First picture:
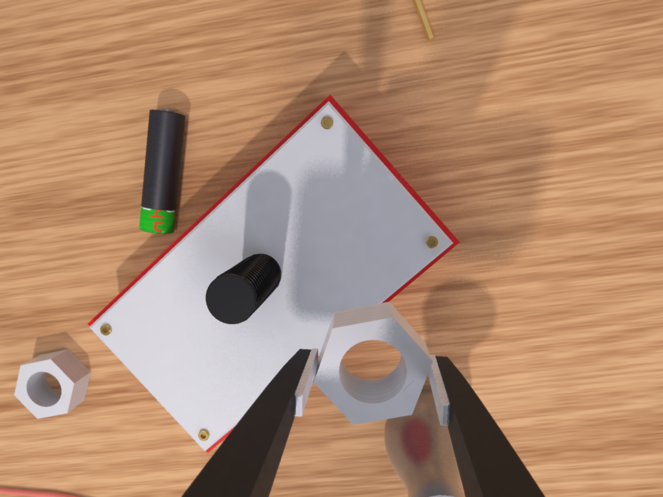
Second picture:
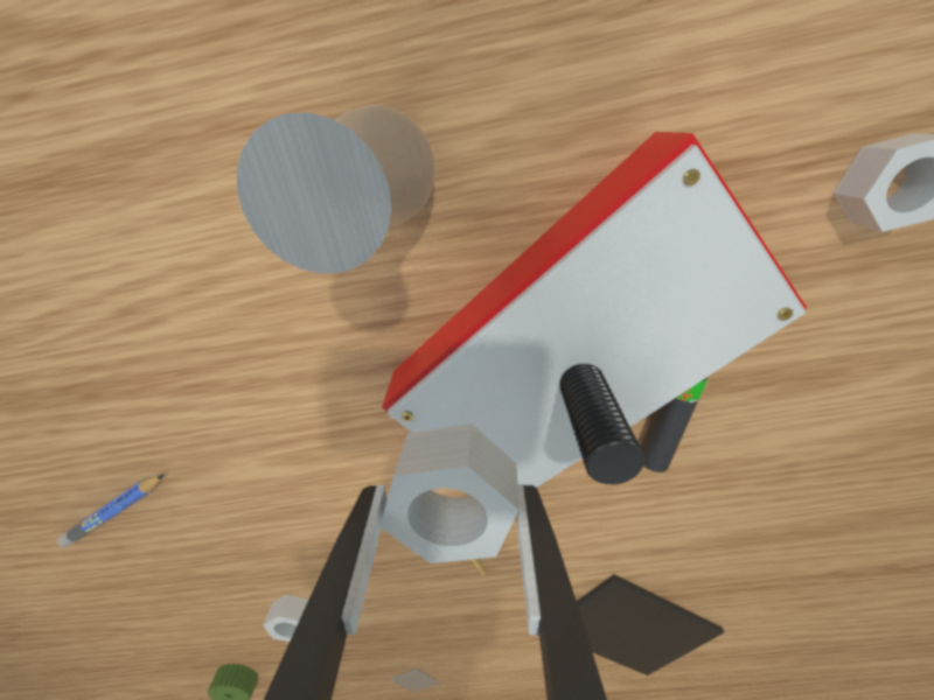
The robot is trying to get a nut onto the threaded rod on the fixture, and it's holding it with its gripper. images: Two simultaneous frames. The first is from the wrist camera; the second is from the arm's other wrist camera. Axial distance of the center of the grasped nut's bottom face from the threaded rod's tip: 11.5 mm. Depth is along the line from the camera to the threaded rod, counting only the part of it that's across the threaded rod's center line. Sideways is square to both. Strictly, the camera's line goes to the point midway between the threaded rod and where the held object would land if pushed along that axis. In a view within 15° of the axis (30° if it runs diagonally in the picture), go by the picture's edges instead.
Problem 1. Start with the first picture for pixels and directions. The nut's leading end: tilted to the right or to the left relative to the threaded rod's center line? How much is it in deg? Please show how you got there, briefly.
Leading end at (370, 351)
10 mm back along its center line: (372, 366)
If it were straight, that would be at (370, 364)
The difference has a component of 2.6 px to the right
At about 3.99 px/mm, that's 2.6 / 3.99 = 0.7 mm
Its rear end leans asin(0.7 / 10) = 4° that way, so its leading end points to the left
Answer: left, 4°

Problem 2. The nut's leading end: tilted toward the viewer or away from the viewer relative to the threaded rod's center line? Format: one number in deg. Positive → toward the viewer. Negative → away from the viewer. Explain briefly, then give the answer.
Leading end at (370, 351)
10 mm back along its center line: (372, 366)
If it were straight, that would be at (370, 364)
The difference has a component of 0.2 px away from the viewer
At about 3.81 px/mm, that's 0.2 / 3.81 = 0.1 mm
Its rear end leans asin(0.1 / 10) = 1° that way, so its leading end points toward the viewer
Answer: 1
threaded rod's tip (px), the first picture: (230, 299)
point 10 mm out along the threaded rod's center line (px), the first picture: (219, 308)
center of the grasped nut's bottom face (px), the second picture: (454, 471)
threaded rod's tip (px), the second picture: (615, 465)
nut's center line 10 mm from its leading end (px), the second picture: (449, 504)
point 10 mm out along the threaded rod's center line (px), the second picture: (627, 494)
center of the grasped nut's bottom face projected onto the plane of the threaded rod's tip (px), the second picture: (455, 438)
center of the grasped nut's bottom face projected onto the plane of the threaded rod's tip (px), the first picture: (371, 338)

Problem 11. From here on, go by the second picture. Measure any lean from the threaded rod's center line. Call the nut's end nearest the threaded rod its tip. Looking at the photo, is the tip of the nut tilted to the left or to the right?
To the right.

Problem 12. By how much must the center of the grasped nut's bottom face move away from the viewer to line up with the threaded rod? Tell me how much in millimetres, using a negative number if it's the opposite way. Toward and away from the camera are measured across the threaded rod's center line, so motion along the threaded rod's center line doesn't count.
17.6

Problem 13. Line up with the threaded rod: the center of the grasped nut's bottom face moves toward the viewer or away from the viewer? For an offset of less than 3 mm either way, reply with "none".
away
